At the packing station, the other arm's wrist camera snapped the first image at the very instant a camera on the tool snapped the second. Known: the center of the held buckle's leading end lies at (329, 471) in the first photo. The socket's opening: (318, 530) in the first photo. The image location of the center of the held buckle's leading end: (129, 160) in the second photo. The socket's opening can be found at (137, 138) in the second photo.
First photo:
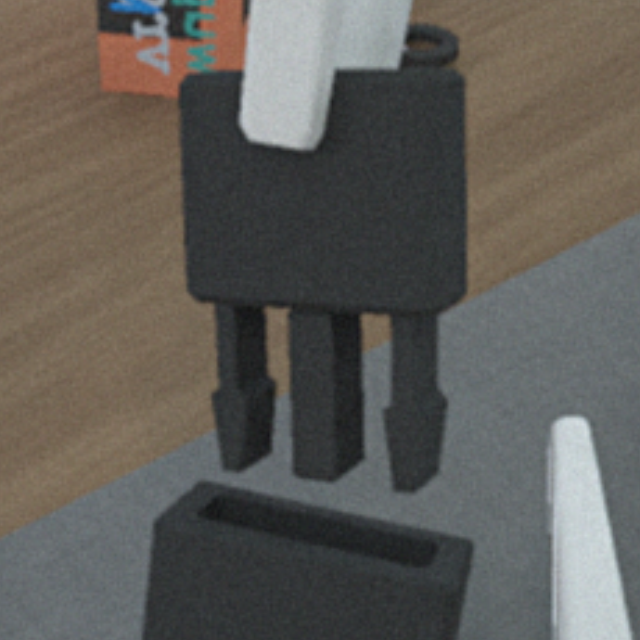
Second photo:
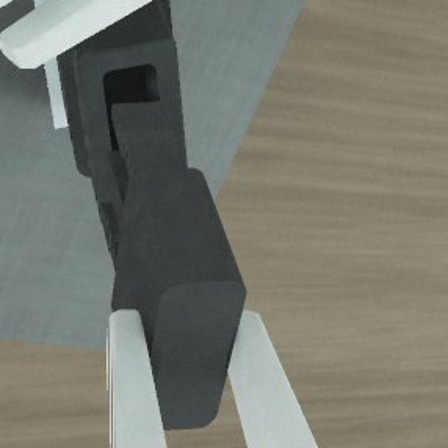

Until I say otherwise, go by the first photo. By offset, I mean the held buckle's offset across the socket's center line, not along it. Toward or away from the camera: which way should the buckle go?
Toward the camera
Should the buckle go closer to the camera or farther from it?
Closer
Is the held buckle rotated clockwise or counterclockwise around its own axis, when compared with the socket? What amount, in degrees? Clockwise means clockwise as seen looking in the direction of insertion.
10° clockwise
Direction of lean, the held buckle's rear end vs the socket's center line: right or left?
Left
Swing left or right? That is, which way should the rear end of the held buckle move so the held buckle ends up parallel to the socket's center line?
Right
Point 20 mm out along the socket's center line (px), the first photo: (346, 339)
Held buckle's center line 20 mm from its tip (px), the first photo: (324, 276)
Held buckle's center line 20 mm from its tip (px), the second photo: (158, 253)
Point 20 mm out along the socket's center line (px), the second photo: (158, 209)
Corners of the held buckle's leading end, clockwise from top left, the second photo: (112, 103), (162, 101), (146, 211), (99, 214)
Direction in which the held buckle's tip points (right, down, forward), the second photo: [-0.09, -0.68, 0.73]
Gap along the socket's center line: 5.7 mm
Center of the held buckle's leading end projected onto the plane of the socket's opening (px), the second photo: (124, 141)
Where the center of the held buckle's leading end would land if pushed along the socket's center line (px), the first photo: (321, 523)
